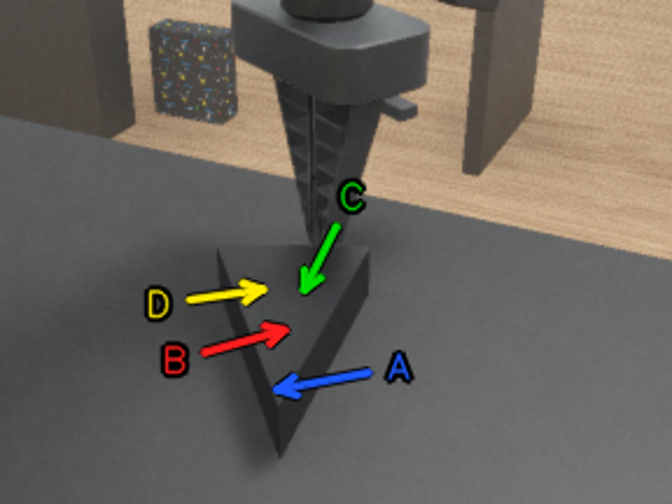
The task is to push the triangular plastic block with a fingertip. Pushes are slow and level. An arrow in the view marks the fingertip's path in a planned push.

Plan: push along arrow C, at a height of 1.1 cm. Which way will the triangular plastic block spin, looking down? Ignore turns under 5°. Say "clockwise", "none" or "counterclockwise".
none
